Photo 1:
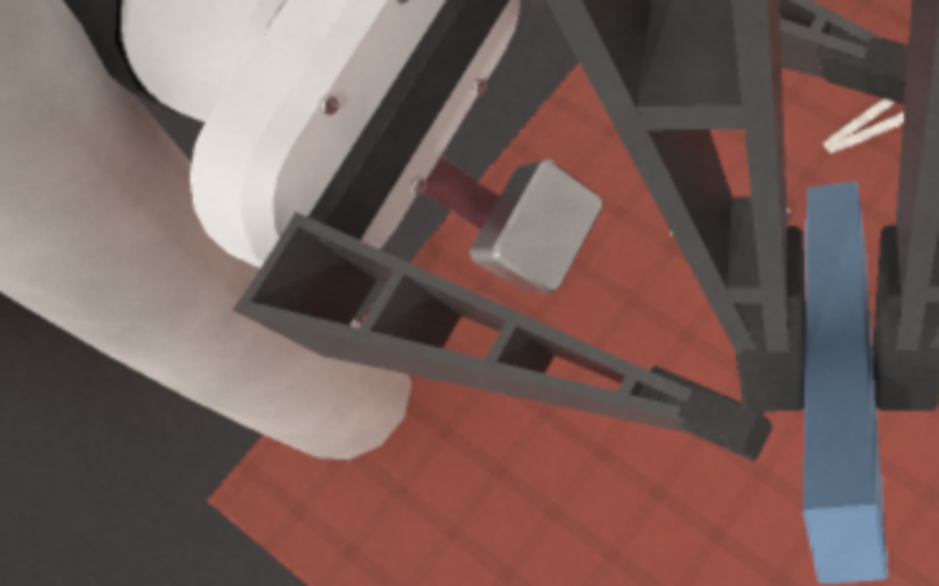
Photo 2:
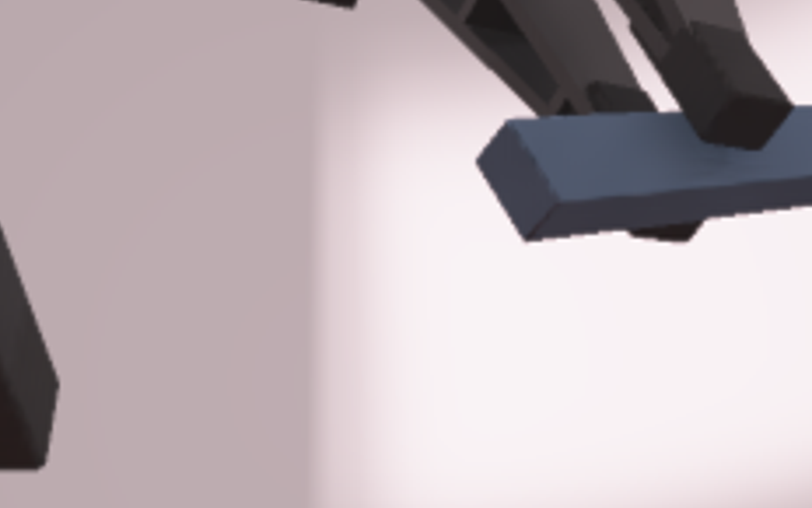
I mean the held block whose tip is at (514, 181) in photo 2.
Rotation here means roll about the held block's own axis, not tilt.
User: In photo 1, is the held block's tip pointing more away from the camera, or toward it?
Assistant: Away
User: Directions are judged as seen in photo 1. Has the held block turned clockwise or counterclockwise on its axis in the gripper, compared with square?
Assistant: Counterclockwise
